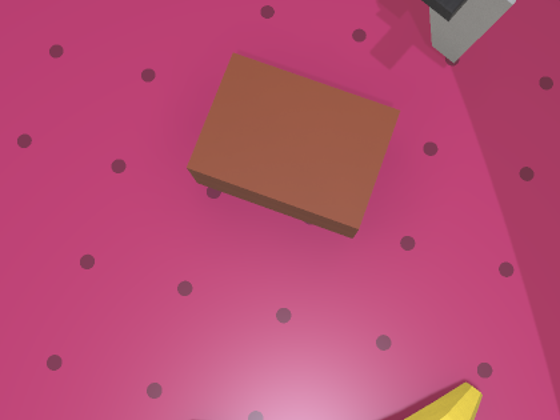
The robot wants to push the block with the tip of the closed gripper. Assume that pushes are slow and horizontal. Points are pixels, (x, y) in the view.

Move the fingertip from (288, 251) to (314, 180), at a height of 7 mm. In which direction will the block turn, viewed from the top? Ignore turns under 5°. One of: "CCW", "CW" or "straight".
CCW
